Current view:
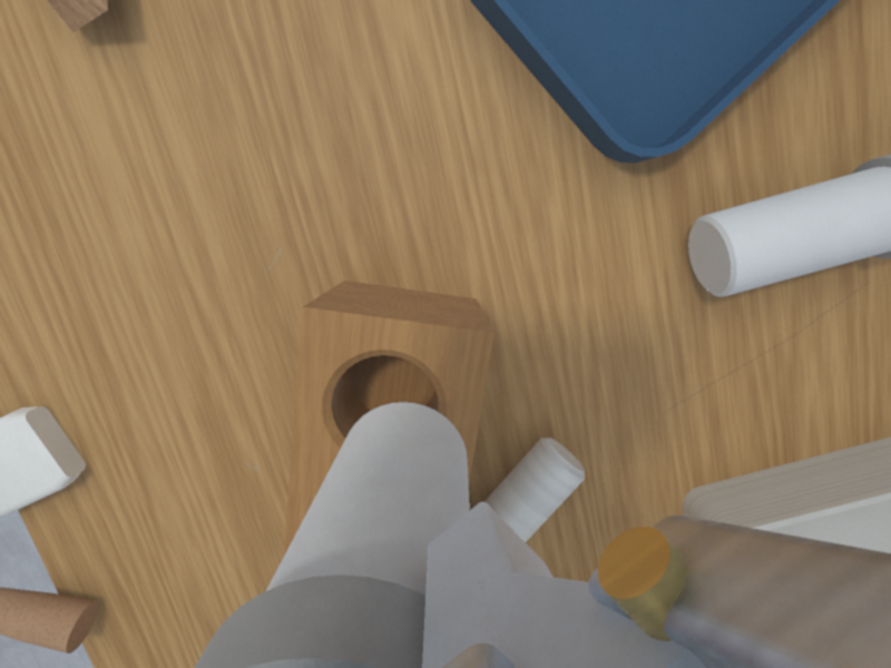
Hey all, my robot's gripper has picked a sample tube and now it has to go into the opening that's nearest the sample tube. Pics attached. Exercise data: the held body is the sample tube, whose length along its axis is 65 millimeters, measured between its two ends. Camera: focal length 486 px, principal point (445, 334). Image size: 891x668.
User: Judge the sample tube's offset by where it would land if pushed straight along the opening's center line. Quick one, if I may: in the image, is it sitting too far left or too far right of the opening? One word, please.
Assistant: right

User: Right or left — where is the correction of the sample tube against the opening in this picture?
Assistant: Left

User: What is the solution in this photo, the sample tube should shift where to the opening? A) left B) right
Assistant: A

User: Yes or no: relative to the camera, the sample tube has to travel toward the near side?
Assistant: Yes

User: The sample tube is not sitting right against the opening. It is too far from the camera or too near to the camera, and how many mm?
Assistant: Too far from the camera, by 2 mm.

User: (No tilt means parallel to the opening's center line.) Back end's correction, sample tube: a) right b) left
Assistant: a
